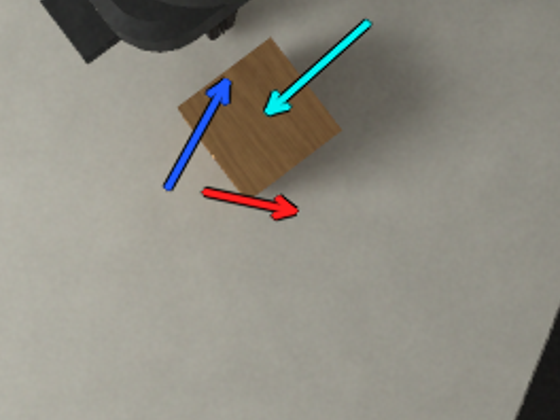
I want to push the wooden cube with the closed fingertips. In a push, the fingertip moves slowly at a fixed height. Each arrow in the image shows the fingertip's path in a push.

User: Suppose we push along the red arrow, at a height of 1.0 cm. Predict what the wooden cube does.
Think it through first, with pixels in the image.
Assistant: The push goes from (205, 192) to (293, 210).
In the image, it goes mostly right.
The center of mass is at (257, 124).
The push's line passes below the center of mass.
Pushing right, below the center of mass, turns it counterclockwise.
Answer: It slides, and turns counterclockwise by about 30° (seen from above).
